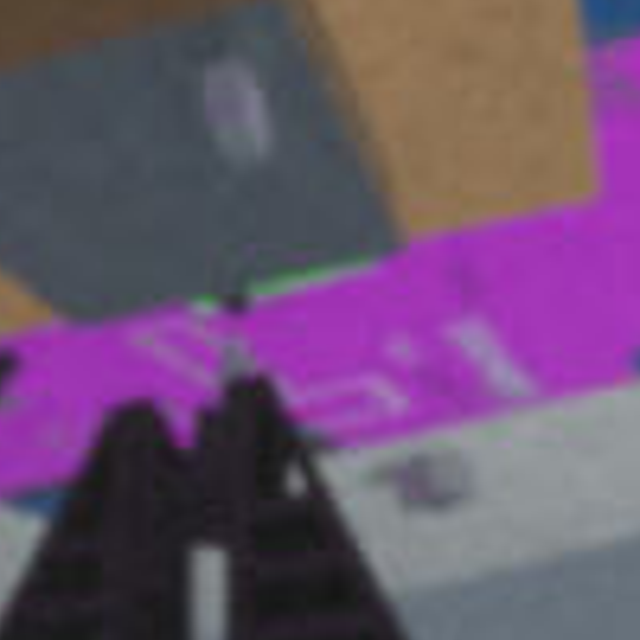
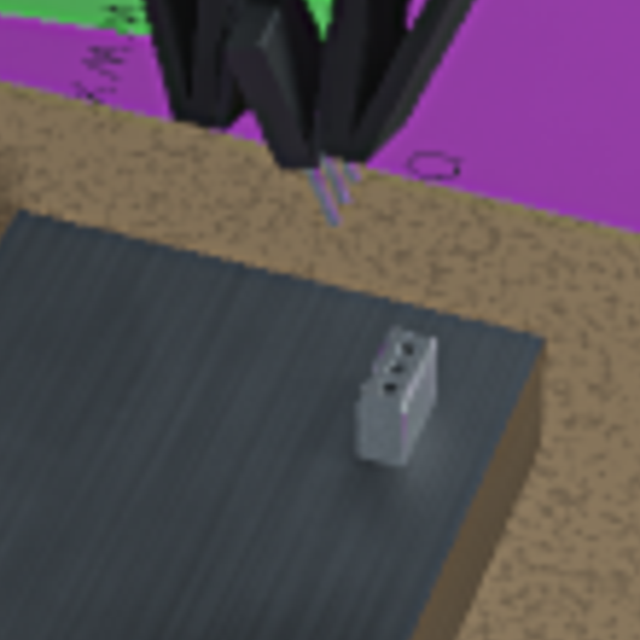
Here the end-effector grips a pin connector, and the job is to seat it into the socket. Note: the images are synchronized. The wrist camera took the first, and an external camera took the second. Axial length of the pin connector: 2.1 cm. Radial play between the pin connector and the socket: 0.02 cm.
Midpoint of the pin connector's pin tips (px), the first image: (238, 340)
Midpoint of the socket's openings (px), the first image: (241, 143)
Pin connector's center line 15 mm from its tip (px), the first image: (215, 487)
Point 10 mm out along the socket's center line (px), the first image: (255, 230)
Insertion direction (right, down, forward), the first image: [-0.13, -0.96, 0.24]
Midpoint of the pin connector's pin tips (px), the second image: (345, 201)
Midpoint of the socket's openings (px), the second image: (397, 367)
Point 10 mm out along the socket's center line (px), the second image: (398, 284)
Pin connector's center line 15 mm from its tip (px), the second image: (284, 67)
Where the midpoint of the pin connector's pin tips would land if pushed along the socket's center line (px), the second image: (345, 374)
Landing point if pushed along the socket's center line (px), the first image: (212, 161)

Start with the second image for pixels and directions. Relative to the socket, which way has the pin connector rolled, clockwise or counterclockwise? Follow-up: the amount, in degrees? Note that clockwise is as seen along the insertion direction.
Can't tell exactly from this view: probably between 6.0° clockwise and 23.0° counterclockwise. I'd look again from closer, or from another side.

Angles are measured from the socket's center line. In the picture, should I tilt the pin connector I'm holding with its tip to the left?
Yes

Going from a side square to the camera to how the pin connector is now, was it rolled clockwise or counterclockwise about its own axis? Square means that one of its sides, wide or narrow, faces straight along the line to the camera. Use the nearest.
Clockwise

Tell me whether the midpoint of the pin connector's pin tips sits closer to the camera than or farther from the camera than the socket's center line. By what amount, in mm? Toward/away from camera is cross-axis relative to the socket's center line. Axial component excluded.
1.0 mm closer

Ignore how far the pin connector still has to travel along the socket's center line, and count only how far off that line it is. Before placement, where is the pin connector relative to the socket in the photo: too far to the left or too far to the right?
It's too far to the left.

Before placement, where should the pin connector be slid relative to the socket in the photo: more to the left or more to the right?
It should be slid more to the right.

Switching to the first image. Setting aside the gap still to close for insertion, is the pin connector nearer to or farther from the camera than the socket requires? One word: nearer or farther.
farther
